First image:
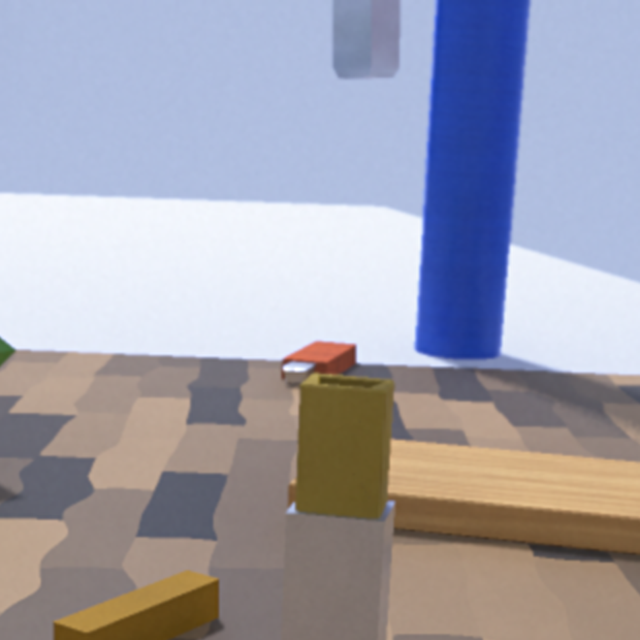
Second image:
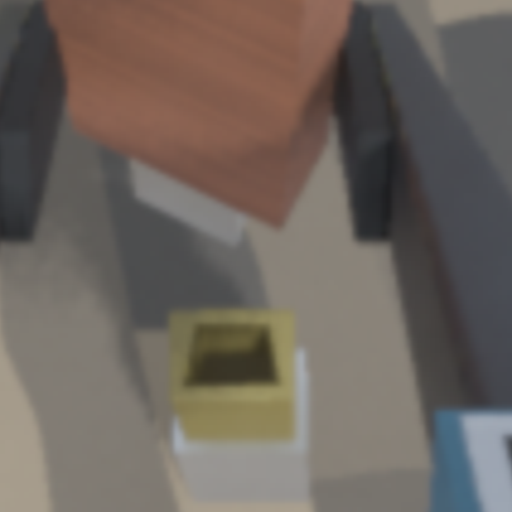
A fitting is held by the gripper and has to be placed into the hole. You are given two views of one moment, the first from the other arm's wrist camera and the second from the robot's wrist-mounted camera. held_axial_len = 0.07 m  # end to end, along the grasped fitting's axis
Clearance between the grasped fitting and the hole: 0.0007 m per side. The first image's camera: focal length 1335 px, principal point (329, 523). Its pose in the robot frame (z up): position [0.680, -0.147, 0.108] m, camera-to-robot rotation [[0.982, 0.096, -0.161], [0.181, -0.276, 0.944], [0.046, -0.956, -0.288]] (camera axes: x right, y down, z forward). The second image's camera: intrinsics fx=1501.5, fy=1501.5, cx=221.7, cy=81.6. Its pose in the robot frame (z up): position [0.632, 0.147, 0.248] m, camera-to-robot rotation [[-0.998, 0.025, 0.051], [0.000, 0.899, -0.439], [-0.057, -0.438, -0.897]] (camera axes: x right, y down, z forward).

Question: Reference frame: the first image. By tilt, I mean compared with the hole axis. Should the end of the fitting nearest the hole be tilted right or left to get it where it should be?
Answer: left
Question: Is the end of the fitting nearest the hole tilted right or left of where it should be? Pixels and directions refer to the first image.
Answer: right
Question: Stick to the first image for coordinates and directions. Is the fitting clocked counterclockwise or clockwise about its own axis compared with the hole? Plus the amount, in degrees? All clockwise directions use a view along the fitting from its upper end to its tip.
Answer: clockwise, 28°
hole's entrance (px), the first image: (348, 381)
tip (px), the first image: (363, 78)
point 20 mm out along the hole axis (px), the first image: (353, 272)
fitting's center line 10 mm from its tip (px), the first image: (363, 16)
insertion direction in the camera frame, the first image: [-0.05, 0.96, 0.29]
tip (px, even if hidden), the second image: (202, 198)
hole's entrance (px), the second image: (231, 353)
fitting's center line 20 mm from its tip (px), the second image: (199, 113)
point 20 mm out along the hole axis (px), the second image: (222, 305)
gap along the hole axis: 53 mm
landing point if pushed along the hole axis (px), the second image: (231, 353)
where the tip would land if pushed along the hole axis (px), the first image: (348, 381)
